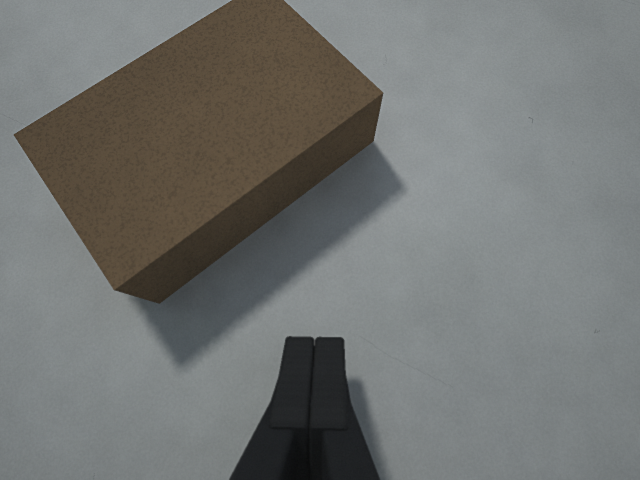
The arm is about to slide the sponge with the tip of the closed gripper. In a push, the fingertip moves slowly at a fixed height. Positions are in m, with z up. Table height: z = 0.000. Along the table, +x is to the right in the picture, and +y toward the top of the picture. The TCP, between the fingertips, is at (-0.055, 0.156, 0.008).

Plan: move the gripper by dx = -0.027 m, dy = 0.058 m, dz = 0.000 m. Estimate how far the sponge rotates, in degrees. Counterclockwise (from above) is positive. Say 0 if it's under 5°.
0
